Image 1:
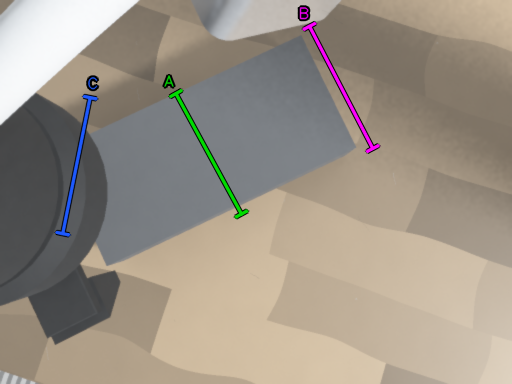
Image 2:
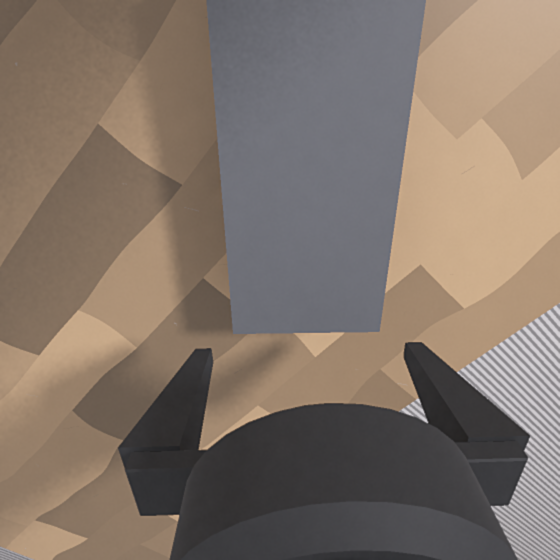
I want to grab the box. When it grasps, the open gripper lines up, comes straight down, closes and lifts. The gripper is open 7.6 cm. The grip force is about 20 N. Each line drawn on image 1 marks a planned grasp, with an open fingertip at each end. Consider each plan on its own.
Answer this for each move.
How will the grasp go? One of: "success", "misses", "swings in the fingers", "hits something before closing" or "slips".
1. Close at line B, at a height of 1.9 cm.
misses
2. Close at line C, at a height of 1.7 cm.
slips
